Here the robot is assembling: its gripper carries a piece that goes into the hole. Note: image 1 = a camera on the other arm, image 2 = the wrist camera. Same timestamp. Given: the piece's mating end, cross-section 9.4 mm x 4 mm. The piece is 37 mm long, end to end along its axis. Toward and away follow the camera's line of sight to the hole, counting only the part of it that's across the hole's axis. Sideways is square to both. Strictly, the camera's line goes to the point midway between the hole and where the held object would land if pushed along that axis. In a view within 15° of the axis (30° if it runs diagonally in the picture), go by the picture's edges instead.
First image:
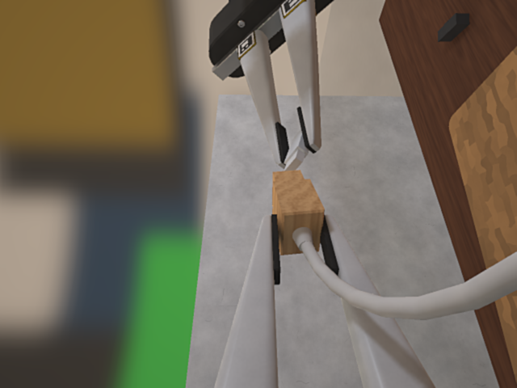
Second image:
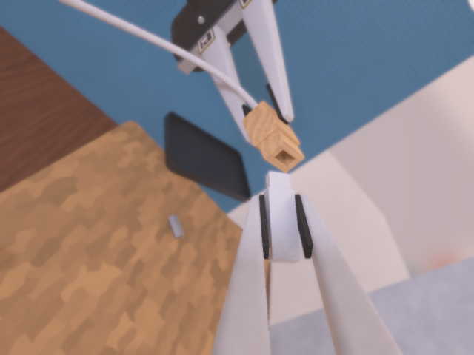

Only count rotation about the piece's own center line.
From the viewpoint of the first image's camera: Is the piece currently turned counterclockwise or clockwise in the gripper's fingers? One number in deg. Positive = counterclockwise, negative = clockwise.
18
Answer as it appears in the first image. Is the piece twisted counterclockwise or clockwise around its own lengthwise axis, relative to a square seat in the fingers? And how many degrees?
Counterclockwise, 18°
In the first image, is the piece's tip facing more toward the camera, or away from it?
Toward
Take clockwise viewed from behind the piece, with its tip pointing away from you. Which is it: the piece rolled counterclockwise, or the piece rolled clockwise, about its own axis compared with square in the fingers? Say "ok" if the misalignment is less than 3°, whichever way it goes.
Clockwise
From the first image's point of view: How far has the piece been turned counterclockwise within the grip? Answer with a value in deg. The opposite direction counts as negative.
18
